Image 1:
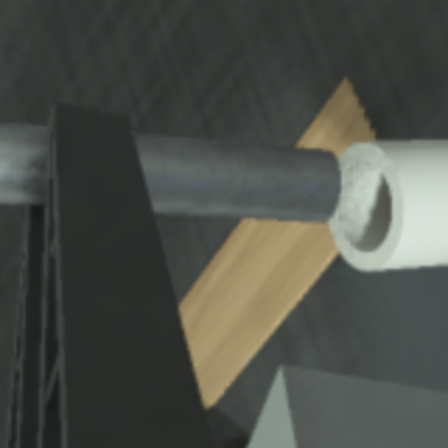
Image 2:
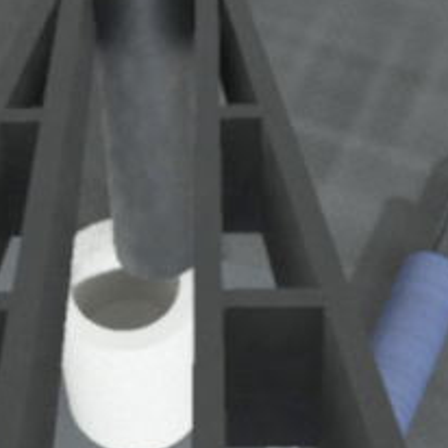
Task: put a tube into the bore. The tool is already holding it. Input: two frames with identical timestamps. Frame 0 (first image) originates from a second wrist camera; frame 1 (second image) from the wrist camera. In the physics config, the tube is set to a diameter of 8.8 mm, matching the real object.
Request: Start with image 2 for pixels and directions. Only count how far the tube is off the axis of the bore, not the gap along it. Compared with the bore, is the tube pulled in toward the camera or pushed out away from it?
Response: Pulled in
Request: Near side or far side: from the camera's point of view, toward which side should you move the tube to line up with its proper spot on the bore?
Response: Far side
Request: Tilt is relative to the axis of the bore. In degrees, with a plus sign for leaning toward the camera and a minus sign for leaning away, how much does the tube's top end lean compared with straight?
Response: -10°
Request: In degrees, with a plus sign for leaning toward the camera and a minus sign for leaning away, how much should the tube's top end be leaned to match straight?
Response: +10°
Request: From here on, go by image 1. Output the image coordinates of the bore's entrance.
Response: (364, 206)
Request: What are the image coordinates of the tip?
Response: (324, 186)
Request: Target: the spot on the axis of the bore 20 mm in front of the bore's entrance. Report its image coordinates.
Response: (227, 214)
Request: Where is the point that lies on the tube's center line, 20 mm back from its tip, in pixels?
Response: (169, 175)
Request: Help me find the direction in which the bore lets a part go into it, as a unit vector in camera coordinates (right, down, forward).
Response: [0.84, -0.07, 0.54]
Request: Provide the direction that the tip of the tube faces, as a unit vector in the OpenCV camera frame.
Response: [0.91, 0.04, 0.42]
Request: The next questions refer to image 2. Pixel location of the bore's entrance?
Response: (125, 283)
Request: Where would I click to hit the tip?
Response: (158, 246)
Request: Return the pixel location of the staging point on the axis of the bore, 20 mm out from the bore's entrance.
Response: (112, 174)
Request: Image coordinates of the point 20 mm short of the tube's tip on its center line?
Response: (150, 97)
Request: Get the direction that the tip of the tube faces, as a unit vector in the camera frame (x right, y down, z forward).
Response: [0.04, 0.68, 0.73]
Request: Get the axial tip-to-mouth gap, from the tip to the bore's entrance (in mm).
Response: 7.7
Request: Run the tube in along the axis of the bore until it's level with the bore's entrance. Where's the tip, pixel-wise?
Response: (161, 285)
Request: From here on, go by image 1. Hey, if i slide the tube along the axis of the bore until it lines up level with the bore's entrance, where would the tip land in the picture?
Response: (375, 183)
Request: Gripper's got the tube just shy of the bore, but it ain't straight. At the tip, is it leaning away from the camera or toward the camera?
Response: Toward
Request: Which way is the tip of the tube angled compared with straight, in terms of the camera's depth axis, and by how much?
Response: Toward the camera, 8°
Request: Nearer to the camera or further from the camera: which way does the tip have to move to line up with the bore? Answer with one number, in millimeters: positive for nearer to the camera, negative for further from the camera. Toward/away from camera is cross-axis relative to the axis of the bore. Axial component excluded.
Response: -2.6
